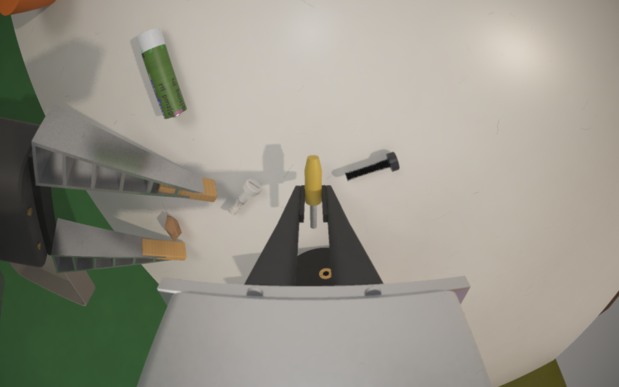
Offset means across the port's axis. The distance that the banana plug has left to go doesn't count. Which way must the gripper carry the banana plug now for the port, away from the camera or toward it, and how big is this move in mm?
Toward the camera, 2 mm.
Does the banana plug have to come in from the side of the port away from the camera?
Yes
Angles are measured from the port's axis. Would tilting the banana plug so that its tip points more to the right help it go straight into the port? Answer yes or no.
yes
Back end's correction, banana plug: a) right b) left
b
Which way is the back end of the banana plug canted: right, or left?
It's canted right.
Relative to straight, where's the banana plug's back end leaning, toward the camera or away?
It's leaning away from the camera.
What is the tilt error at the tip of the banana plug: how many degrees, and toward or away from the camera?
2.5° toward the camera
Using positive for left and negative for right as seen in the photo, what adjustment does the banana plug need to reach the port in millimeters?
-2 mm
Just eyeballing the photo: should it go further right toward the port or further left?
It should go further right.
